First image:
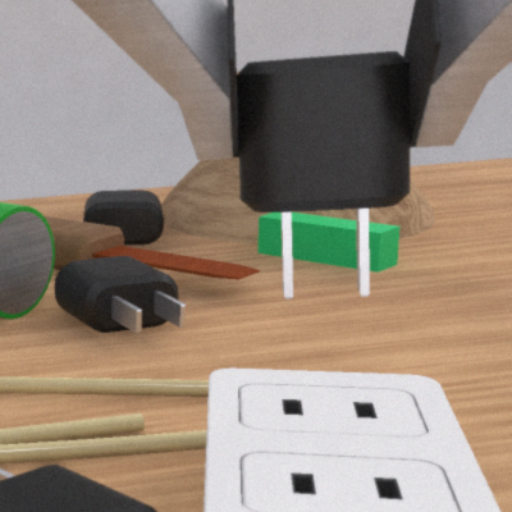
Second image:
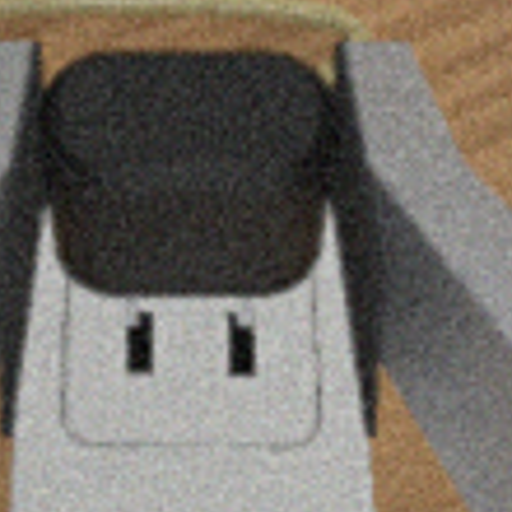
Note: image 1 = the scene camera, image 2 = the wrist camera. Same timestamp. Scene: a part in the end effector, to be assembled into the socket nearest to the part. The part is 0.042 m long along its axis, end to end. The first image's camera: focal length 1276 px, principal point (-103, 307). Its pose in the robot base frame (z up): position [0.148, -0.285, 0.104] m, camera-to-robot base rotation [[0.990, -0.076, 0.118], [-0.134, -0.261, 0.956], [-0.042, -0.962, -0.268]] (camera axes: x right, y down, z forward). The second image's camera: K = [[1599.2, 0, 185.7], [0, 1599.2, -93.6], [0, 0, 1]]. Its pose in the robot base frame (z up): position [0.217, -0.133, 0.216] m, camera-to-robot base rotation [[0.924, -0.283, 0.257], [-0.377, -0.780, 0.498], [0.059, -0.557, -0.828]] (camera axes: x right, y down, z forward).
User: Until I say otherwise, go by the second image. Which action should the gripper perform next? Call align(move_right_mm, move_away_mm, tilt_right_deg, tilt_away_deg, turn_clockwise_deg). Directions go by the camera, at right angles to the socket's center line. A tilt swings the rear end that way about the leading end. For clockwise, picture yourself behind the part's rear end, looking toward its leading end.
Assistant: align(1.2, 3.0, 4, -4, -1)
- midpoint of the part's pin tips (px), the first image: (325, 294)
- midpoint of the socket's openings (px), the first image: (328, 408)
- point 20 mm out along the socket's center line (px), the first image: (333, 303)
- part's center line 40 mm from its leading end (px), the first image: (321, 66)
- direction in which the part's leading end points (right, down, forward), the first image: [0.08, 0.98, 0.18]
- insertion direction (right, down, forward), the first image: [0.04, 0.96, 0.27]
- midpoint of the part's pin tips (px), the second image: (188, 300)
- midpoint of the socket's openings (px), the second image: (190, 343)
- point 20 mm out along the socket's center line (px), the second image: (201, 285)
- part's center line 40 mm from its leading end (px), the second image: (188, 117)
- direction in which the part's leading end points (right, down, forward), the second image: [0.00, 0.62, 0.78]
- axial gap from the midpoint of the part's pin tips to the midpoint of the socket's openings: 22.4 mm
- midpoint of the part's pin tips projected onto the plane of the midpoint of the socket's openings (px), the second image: (177, 364)
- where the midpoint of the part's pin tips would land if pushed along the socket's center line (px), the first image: (319, 413)
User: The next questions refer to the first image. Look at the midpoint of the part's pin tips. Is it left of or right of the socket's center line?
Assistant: left
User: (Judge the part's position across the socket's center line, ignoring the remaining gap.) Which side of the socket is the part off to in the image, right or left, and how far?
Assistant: Left, 1.5 mm
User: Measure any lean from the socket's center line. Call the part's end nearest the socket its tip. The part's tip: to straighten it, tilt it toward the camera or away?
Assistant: Away, by 4°.
